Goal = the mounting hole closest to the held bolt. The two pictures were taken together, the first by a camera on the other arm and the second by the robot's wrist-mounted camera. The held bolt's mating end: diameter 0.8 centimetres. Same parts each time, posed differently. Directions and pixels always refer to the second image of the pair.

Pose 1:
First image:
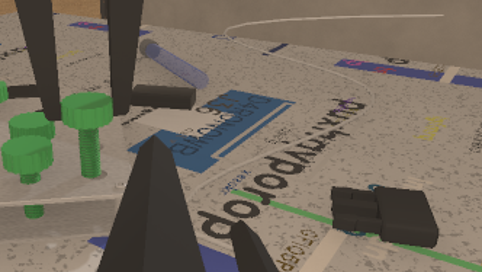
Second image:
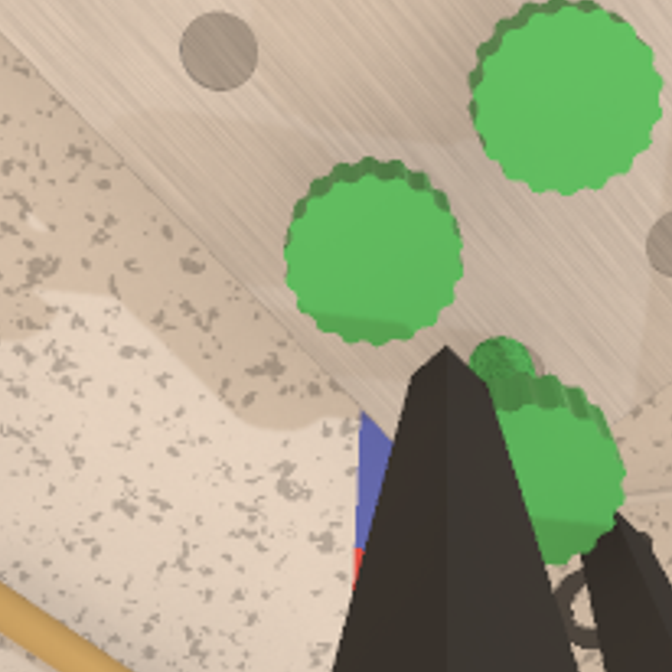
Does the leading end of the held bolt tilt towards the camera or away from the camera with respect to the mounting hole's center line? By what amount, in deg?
0°
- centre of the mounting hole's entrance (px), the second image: (509, 374)

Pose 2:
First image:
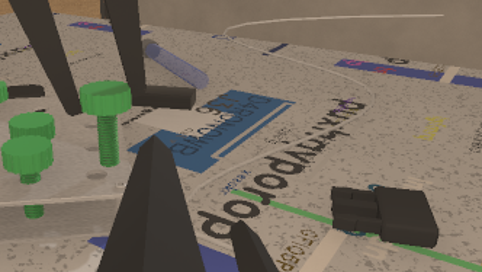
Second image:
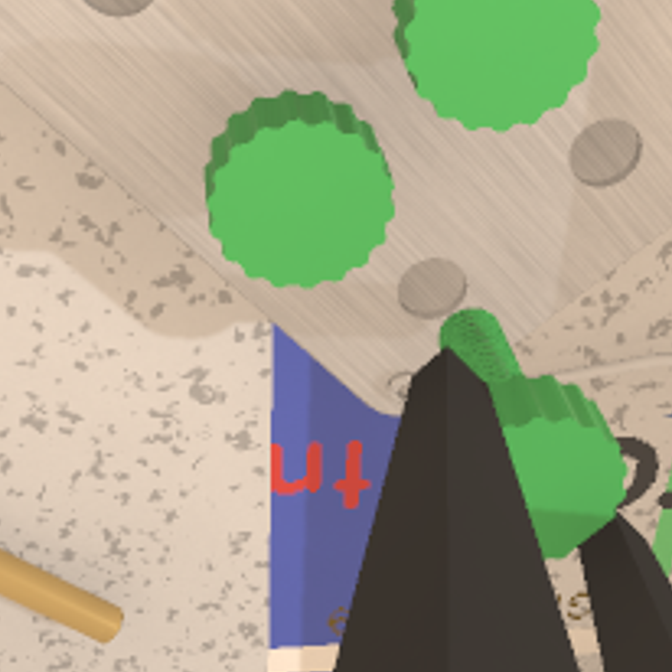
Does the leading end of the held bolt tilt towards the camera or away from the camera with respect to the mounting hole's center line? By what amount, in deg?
away, 1°
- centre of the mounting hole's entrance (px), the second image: (432, 289)

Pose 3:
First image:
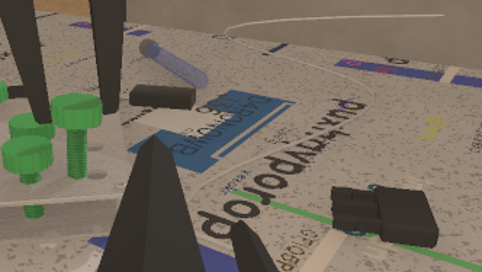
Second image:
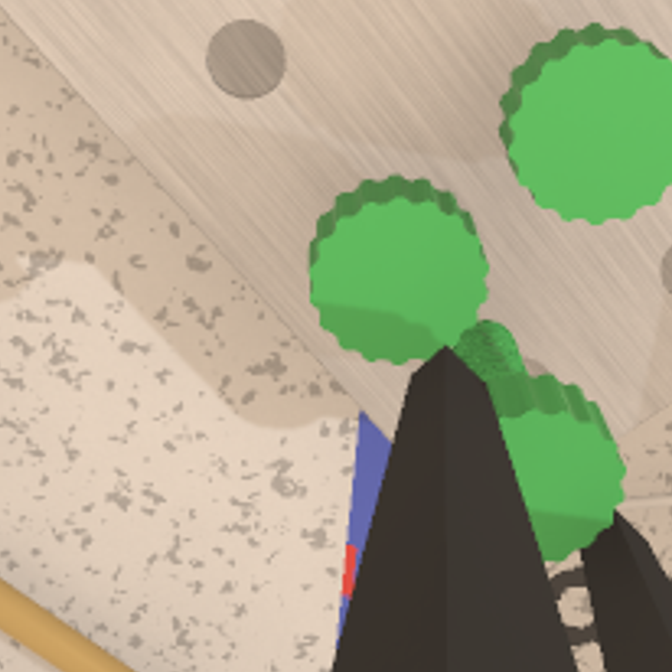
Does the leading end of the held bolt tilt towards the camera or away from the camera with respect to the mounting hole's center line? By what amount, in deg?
towards, 3°
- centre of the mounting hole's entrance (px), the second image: (518, 388)

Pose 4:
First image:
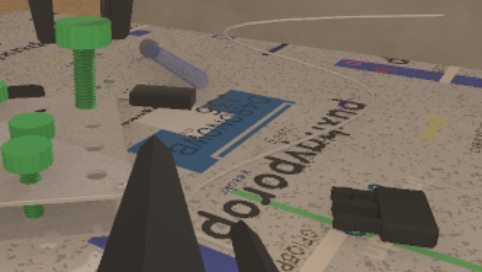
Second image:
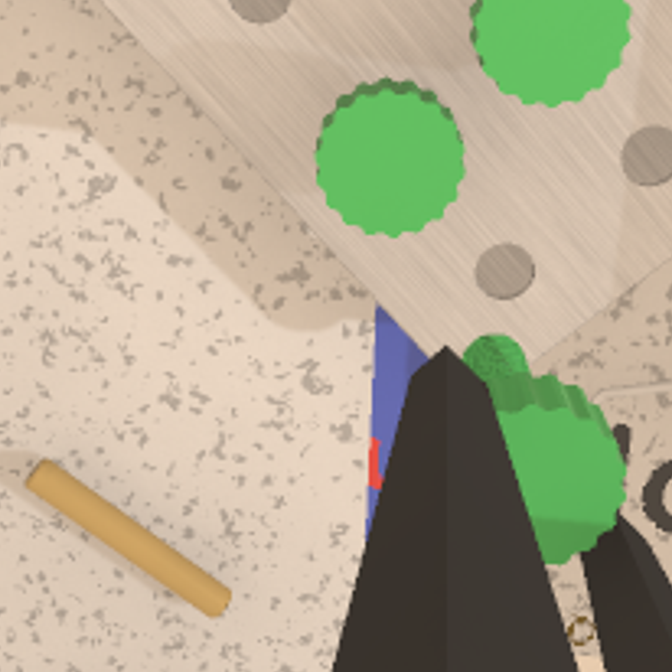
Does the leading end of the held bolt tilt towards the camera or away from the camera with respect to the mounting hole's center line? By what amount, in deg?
towards, 1°
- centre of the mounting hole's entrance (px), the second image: (505, 271)
